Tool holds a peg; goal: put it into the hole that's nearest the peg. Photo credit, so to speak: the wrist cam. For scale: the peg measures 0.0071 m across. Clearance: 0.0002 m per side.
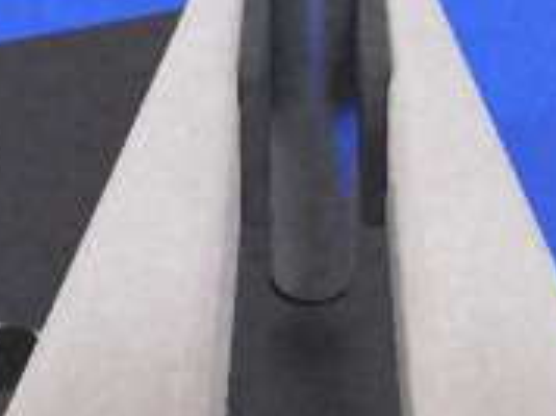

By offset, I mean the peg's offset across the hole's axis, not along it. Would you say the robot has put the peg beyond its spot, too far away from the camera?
No
